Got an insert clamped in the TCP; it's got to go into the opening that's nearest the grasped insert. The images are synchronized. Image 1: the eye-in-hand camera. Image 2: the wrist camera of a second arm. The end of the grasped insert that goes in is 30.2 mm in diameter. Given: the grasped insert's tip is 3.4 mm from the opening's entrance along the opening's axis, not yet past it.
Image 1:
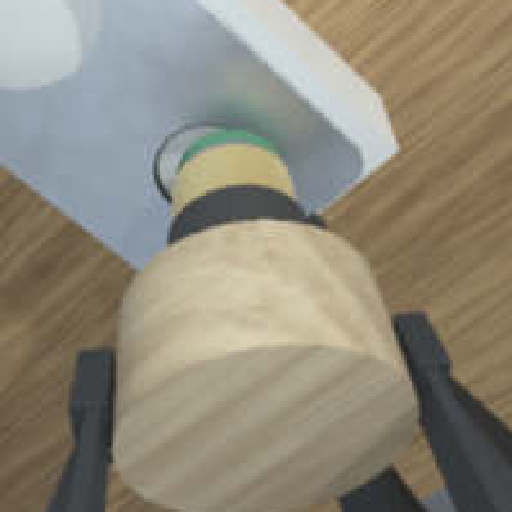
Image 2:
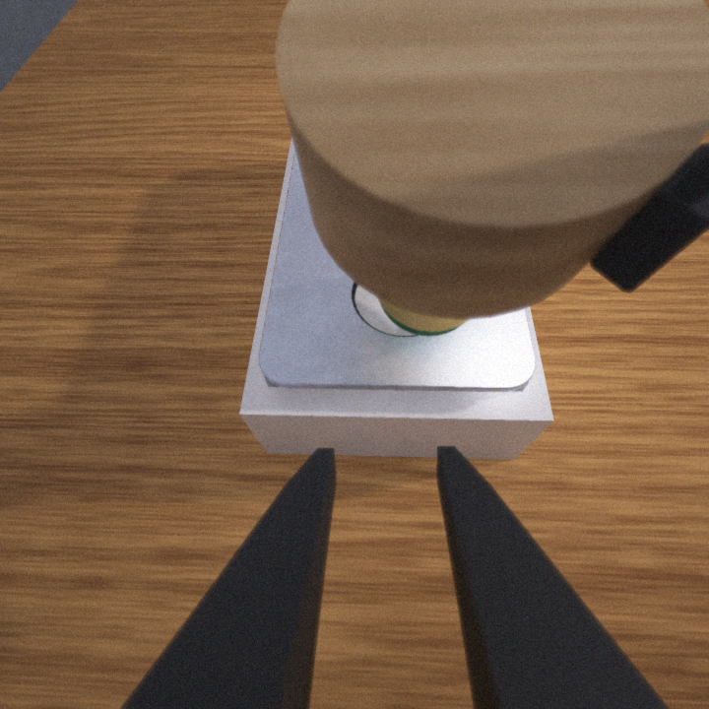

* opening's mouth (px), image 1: (208, 173)
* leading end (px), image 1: (228, 169)
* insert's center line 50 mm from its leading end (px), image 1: (250, 316)
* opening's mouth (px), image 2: (403, 293)
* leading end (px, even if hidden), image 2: (427, 291)
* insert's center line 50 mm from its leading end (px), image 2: (455, 179)
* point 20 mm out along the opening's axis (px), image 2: (407, 247)
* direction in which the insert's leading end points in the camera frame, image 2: [0.04, 0.30, 0.95]
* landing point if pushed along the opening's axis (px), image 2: (425, 298)
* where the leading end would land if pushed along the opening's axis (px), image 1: (229, 163)
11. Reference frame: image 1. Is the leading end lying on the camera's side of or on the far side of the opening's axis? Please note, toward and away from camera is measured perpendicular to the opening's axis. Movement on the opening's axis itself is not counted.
camera's side
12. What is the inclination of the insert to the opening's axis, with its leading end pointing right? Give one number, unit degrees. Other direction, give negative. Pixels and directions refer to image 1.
-10
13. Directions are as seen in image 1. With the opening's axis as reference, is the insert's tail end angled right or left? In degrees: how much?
right, 10°
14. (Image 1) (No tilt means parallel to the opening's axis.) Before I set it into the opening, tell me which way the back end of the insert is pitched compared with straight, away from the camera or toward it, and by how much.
Away from the camera by 8°
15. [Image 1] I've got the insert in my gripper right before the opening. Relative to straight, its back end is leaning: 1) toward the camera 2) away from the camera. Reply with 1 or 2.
2
